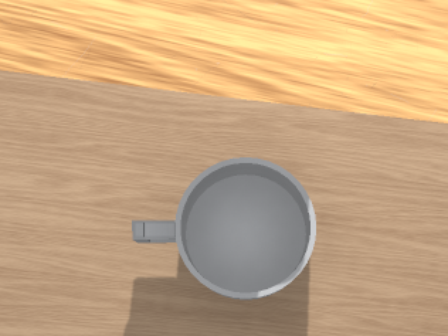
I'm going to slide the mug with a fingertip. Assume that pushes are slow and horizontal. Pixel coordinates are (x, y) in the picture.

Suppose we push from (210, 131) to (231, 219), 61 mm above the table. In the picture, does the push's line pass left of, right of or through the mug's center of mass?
Through it

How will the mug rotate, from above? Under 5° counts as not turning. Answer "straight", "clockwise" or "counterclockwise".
straight
